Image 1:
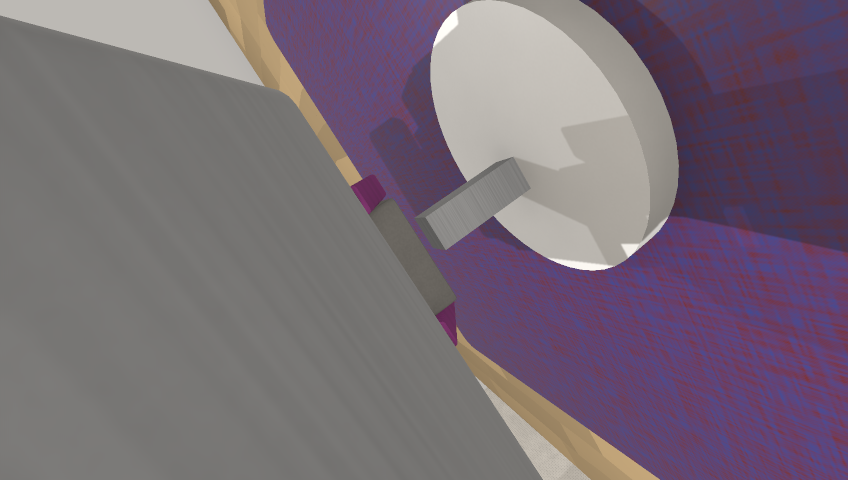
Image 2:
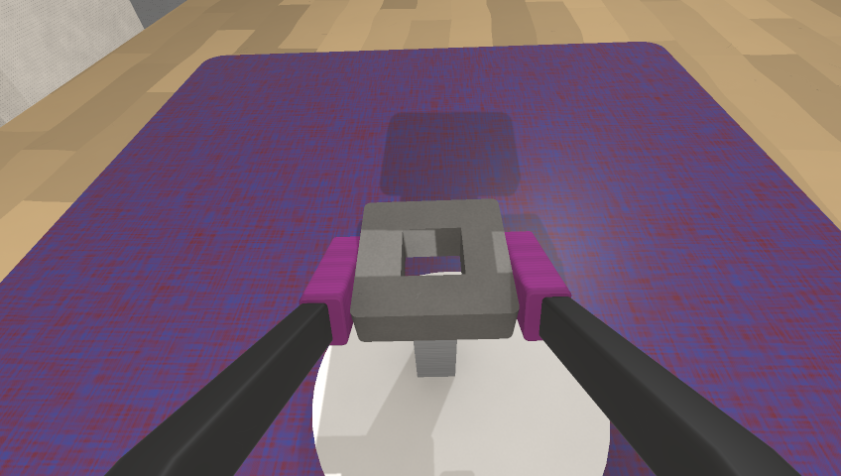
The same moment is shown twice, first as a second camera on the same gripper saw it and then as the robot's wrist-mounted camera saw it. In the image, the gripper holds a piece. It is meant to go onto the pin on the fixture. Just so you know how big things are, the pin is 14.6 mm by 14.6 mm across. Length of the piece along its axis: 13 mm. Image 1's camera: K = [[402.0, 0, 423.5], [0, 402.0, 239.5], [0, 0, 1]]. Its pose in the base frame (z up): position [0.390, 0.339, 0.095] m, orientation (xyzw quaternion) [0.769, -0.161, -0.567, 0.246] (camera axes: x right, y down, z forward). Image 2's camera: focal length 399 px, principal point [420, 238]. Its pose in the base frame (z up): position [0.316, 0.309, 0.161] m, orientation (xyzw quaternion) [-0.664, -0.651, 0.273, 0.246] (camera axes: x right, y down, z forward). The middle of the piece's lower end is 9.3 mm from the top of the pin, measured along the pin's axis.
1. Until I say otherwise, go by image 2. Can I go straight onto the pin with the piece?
Yes. It's lined up and straight, so guide it straight on.
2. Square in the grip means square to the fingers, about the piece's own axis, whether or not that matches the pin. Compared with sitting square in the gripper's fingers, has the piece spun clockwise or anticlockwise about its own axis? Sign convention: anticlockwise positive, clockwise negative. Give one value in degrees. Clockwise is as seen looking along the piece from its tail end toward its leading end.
0
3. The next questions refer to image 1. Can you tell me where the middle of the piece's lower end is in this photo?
[410, 247]
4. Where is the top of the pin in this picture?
[429, 233]
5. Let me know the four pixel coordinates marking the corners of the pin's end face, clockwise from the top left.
[414, 218], [425, 217], [445, 250], [433, 248]
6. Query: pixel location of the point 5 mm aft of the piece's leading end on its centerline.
[399, 254]
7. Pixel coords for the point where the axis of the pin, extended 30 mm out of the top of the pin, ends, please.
[365, 278]
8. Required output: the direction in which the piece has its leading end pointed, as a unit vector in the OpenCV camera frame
[0.79, -0.56, 0.24]
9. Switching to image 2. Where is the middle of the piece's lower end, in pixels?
[433, 278]
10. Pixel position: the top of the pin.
[433, 296]
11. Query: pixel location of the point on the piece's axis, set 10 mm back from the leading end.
[432, 256]
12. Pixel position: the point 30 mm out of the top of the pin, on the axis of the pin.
[431, 230]
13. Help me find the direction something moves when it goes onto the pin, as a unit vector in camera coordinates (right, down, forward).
[0.04, 0.68, 0.73]
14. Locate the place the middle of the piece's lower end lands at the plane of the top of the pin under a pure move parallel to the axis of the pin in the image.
[433, 296]
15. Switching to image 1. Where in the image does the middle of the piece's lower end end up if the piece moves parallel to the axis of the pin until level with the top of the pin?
[429, 233]
